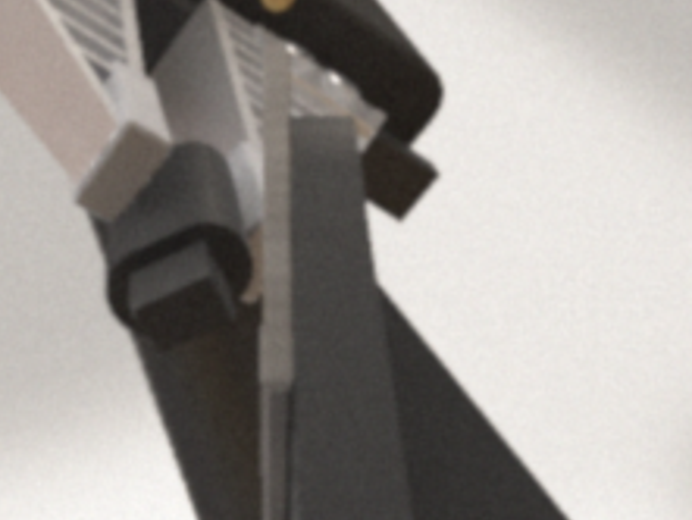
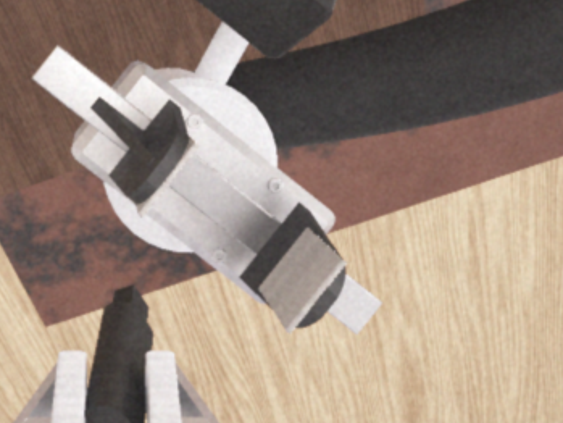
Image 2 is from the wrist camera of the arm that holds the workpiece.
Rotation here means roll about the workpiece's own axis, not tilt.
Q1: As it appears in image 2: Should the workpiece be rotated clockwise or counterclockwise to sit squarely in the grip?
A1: clockwise

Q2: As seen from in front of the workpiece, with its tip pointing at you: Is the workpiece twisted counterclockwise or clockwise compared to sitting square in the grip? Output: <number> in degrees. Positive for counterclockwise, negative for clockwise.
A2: -29

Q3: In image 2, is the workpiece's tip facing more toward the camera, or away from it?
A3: away
